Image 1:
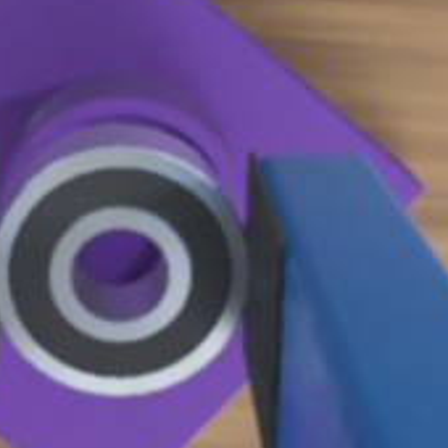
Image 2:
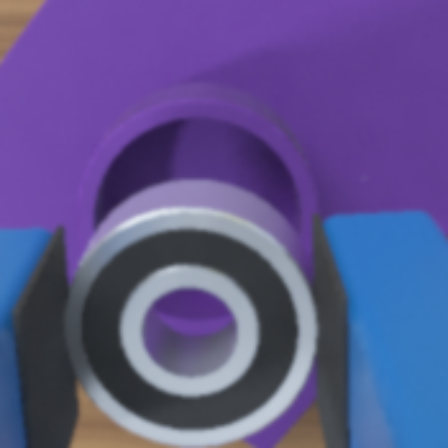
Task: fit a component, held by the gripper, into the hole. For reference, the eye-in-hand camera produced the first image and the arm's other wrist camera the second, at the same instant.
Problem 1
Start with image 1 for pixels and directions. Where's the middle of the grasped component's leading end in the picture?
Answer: (117, 242)
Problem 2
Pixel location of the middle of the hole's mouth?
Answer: (121, 216)
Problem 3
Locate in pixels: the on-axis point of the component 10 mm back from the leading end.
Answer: (119, 268)
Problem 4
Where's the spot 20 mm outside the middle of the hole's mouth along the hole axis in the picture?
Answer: (118, 267)
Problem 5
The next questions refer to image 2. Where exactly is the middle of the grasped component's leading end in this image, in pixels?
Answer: (196, 294)
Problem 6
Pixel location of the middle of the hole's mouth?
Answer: (197, 221)
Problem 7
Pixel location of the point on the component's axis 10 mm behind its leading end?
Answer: (191, 325)
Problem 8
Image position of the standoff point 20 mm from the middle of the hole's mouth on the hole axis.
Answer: (194, 262)
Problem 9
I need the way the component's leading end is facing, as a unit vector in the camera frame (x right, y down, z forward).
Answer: [0.05, -0.19, 0.98]
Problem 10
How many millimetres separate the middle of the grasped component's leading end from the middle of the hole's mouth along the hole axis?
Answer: 21.4 mm
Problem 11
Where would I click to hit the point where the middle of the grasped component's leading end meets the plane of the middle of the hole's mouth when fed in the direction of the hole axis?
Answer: (199, 246)
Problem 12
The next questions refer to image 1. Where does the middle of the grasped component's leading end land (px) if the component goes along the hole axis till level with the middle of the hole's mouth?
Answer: (121, 191)
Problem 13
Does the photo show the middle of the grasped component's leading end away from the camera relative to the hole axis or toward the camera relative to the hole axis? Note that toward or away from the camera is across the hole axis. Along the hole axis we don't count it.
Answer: toward
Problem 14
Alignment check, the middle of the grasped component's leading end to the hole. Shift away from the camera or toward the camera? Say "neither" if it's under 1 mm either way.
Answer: away
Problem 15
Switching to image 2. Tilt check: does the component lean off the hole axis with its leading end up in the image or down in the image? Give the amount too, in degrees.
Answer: up, 2°
